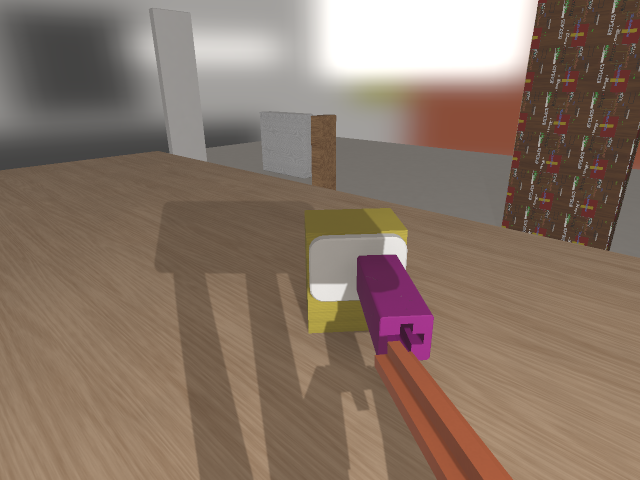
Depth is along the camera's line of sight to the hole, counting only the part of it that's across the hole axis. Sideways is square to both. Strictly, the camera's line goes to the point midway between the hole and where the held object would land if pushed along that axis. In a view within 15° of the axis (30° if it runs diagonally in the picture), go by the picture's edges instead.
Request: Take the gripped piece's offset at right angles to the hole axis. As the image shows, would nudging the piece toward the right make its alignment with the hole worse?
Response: No
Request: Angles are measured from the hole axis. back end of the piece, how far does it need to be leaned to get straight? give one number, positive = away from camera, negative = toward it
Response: +8°
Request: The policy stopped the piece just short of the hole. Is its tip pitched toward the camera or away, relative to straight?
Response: Its tip is pitched away from the camera.
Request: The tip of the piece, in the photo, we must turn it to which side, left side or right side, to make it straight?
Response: right
